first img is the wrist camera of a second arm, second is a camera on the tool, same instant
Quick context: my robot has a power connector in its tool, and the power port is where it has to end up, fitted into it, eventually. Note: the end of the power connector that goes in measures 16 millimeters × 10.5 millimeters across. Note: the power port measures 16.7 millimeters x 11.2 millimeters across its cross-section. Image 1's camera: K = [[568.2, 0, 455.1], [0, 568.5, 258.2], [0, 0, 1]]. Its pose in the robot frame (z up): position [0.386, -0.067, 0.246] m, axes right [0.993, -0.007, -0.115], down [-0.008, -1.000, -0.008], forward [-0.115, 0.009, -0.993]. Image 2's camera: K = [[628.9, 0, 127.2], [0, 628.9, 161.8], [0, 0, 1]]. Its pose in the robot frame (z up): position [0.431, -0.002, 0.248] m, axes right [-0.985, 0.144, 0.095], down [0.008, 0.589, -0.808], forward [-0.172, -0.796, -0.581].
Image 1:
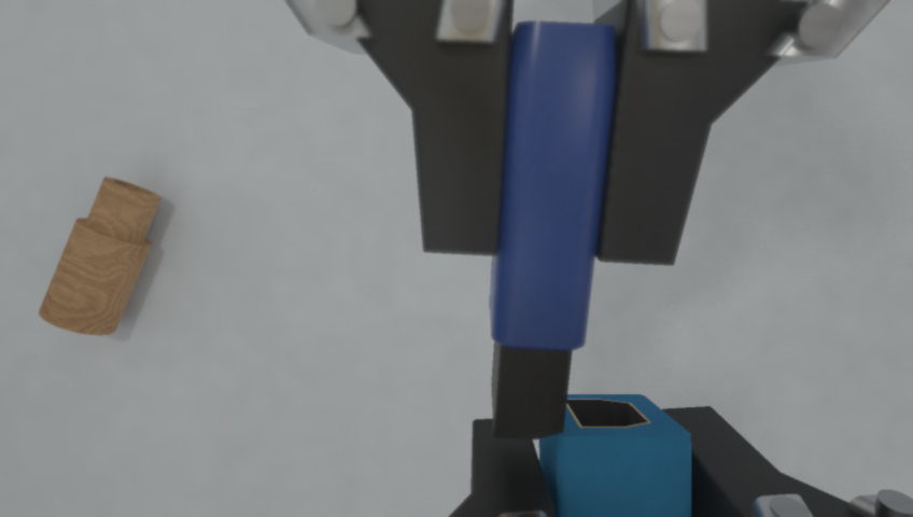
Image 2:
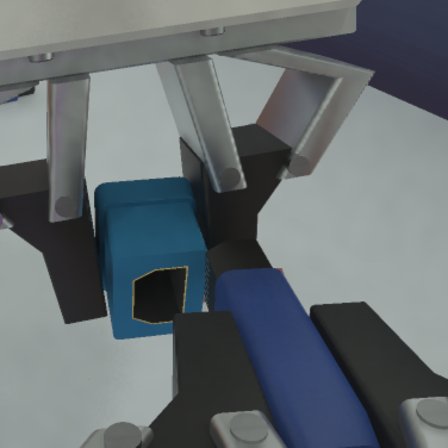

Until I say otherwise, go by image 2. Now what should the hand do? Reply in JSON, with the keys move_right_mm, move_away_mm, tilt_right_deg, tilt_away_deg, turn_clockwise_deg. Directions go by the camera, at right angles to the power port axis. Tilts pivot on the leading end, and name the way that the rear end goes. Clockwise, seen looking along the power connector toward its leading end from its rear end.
{"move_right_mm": -15.9, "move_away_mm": 3.2, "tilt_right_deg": -1, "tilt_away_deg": 15, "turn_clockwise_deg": 0}
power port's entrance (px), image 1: (605, 412)
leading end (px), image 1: (525, 411)
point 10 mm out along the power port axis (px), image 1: (605, 354)
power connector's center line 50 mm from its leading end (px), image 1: (553, 83)
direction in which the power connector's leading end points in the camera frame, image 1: [-0.05, 0.96, 0.26]
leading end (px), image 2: (229, 273)
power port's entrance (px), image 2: (159, 297)
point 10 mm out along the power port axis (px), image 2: (168, 333)
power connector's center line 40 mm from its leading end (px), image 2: (290, 409)
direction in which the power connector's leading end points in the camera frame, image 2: [-0.08, -0.36, 0.93]
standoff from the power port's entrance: 2 mm
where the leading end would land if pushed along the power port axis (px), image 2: (226, 266)
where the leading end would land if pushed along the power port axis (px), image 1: (525, 425)

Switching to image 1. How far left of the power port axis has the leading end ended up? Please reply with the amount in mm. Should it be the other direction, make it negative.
13

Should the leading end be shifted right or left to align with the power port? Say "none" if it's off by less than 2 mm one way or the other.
right

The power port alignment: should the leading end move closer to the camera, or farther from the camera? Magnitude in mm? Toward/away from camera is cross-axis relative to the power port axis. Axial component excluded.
farther, 10 mm
